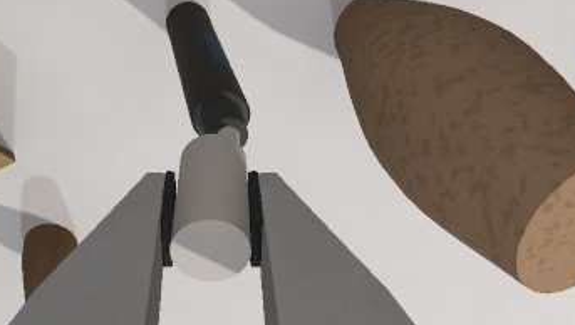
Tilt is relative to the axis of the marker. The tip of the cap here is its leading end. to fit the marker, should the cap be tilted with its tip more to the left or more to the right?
left
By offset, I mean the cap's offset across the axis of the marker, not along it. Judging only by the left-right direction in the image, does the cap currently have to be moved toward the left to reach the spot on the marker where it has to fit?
No
